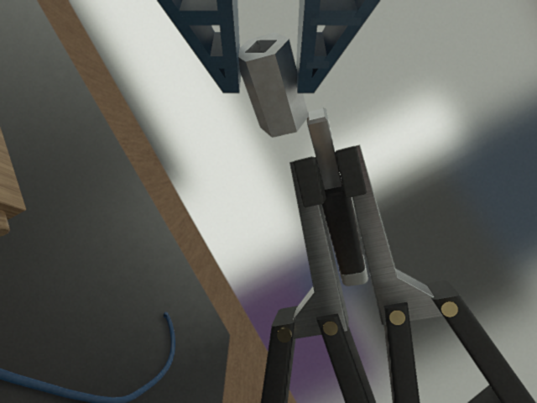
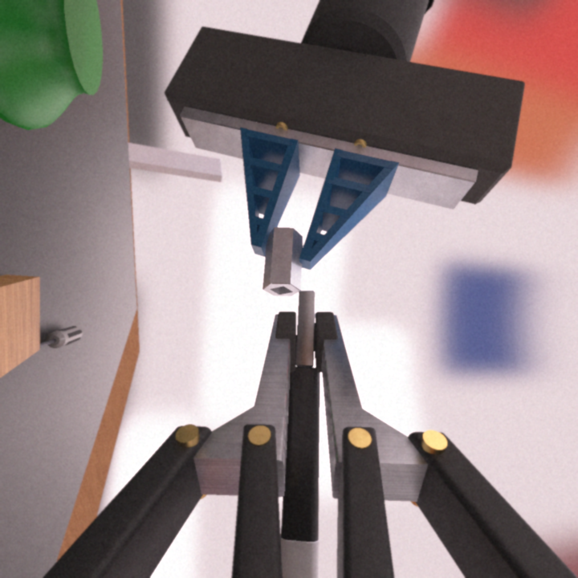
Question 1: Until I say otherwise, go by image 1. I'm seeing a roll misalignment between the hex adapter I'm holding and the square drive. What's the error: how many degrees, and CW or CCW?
30° CW
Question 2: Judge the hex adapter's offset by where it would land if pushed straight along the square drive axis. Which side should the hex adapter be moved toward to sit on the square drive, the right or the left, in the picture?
right
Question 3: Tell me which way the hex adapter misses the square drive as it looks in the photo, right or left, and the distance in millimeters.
Left, 9.9 millimeters
